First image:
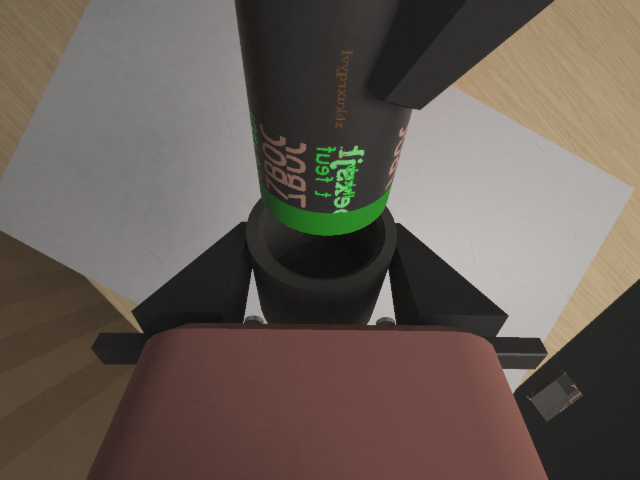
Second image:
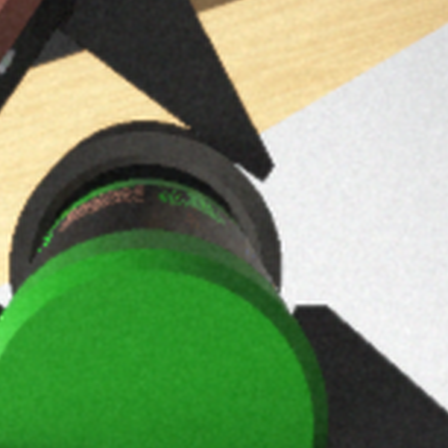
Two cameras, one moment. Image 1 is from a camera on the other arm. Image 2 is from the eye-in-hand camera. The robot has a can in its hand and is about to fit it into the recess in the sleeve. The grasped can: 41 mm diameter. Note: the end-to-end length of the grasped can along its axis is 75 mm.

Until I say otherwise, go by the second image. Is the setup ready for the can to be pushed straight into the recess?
Yes. It's lined up and straight, so guide it straight in.
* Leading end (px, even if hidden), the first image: (324, 190)
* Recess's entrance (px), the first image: (321, 225)
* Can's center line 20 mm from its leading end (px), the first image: (327, 138)
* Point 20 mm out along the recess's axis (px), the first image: (324, 185)
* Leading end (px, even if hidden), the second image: (146, 291)
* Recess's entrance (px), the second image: (146, 272)
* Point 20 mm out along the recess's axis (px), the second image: (146, 294)
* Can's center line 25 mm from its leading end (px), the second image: (146, 324)
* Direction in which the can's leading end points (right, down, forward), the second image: [-0.01, -0.29, 0.96]
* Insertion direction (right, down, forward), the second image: [-0.01, -0.29, 0.96]
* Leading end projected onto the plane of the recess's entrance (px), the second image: (146, 272)
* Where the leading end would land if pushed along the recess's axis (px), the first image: (321, 225)
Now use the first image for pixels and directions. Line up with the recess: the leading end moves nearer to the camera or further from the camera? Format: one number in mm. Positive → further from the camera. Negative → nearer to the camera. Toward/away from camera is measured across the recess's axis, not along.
0.0
